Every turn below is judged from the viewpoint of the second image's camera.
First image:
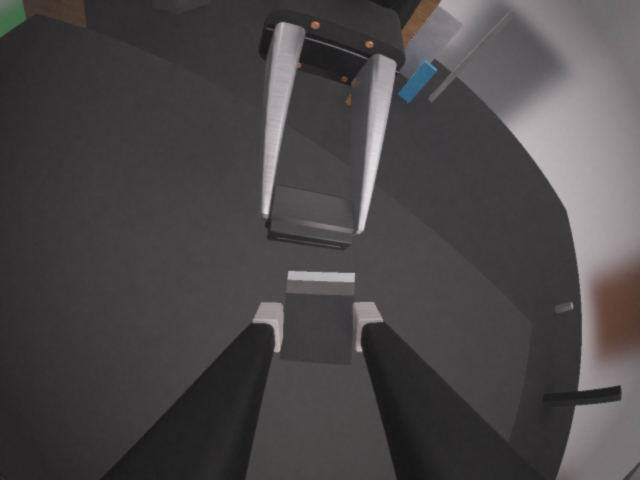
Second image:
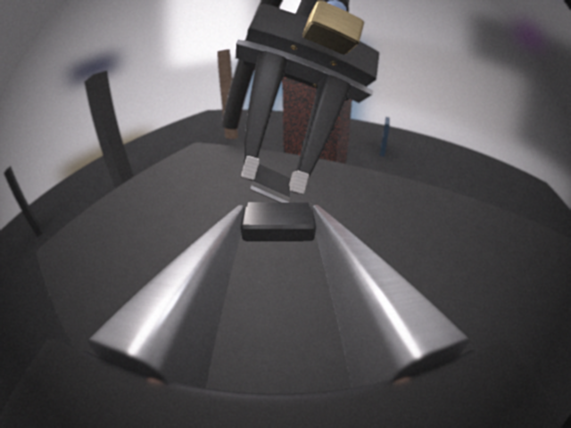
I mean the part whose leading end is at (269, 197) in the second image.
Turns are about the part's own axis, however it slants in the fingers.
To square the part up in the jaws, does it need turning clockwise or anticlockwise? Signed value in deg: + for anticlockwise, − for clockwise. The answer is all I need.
7
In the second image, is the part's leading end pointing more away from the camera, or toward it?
Toward
